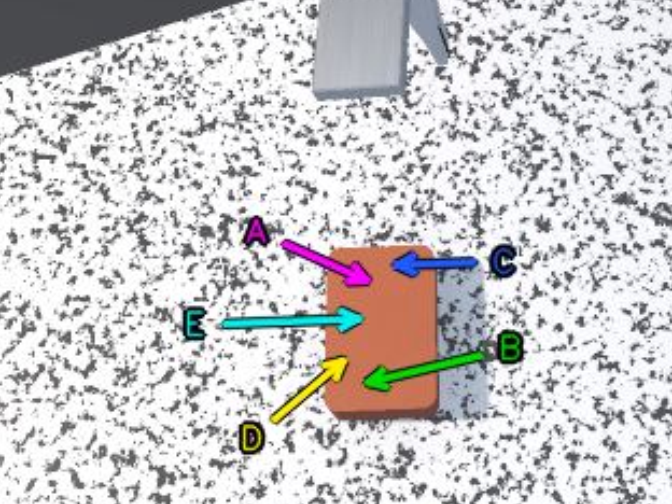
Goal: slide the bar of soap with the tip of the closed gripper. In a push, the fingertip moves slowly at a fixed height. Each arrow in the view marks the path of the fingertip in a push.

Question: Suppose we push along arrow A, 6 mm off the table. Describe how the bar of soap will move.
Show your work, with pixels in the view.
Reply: The push goes from [285, 244] to [366, 280].
In the view, it goes mostly right.
The center of mass is at [383, 332].
The push's line passes above the center of mass.
Pushing right, above the center of mass, turns it clockwise.
Answer: It slides, and turns clockwise by about 15° (seen from above).
